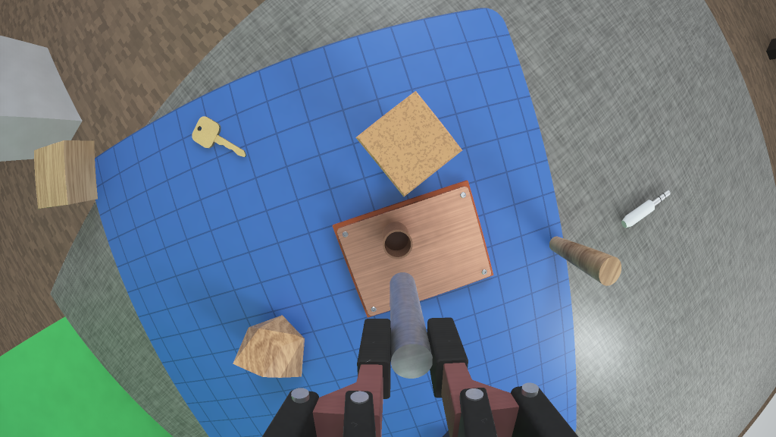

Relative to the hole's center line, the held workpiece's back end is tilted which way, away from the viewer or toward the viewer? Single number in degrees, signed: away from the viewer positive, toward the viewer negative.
-1

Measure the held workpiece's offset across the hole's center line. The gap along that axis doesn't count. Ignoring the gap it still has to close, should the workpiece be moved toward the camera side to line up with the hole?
Yes

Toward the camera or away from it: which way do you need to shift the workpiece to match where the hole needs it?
Toward
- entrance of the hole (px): x=397, y=244
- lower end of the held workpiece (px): x=402, y=284
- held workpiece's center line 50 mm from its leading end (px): x=407, y=325
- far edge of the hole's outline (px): x=400, y=256
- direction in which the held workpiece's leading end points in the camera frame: [-0.01, -0.16, 0.99]

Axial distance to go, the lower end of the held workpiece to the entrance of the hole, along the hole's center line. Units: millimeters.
Unclear when looking along the axis: about 36 to 59 mm. A look from the side would help.
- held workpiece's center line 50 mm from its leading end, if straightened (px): x=411, y=327
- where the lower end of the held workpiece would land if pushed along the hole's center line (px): x=398, y=263
